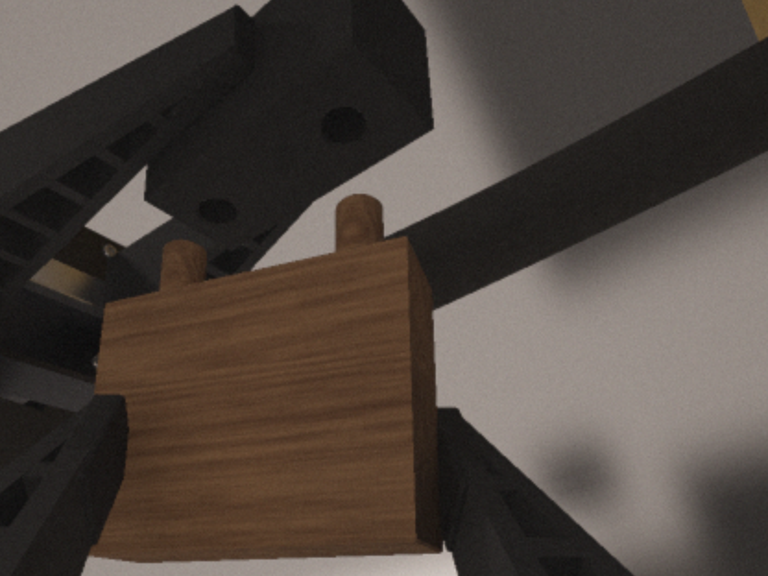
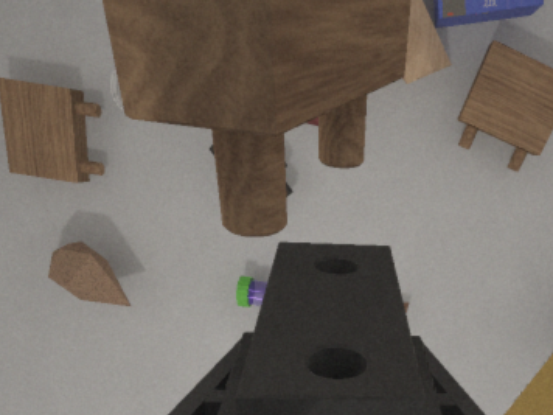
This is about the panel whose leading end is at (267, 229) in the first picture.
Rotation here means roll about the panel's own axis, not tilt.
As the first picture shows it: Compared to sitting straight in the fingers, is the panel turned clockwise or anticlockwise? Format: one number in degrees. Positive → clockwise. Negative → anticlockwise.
-27.1
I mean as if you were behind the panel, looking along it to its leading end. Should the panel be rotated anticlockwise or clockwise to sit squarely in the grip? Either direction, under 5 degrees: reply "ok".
Clockwise
